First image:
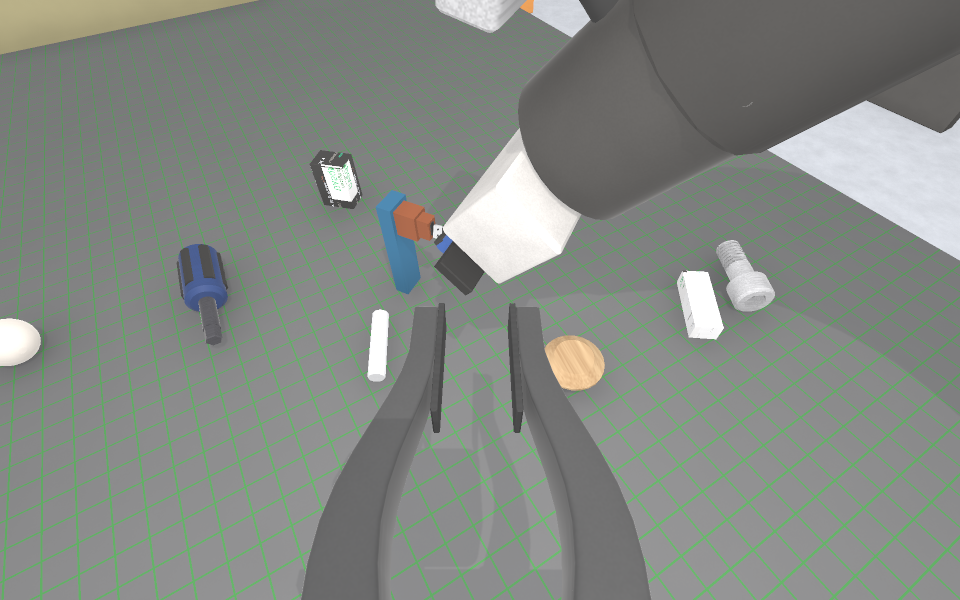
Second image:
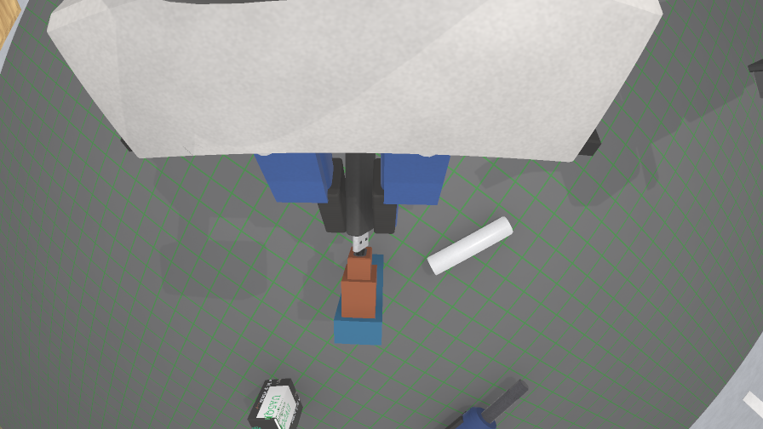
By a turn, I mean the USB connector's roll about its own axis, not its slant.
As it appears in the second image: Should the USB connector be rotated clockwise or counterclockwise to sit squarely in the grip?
counterclockwise
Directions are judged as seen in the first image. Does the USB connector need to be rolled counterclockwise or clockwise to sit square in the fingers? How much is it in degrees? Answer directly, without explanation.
counterclockwise, 29 degrees
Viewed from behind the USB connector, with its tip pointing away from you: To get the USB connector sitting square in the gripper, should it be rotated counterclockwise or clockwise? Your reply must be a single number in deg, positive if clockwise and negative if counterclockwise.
-29
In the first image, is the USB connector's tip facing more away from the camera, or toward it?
away
